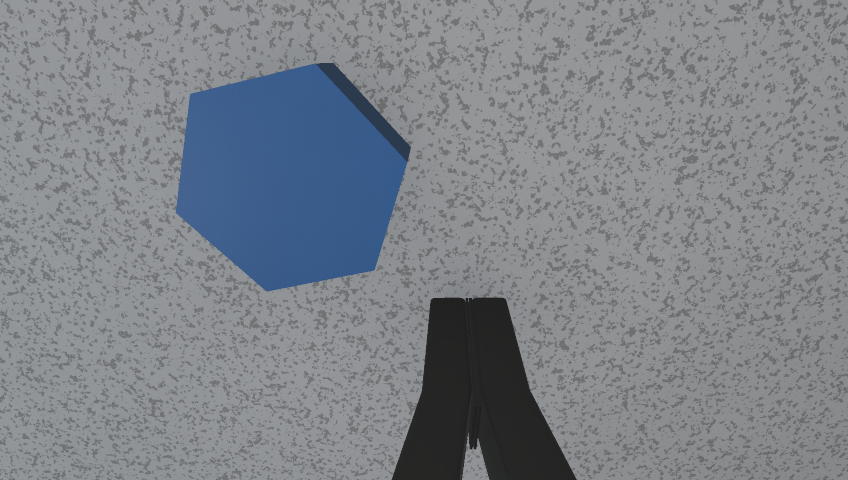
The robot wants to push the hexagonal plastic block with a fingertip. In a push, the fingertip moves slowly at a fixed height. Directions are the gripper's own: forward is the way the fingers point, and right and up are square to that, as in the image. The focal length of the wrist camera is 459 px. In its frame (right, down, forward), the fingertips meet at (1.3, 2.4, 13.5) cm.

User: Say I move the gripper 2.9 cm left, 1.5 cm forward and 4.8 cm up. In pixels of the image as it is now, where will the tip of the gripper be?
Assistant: (358, 152)

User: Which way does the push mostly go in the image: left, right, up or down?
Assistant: up

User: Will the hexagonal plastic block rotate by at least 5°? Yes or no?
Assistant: Yes

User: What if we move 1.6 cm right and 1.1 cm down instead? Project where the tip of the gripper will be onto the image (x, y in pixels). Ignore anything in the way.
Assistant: (516, 346)
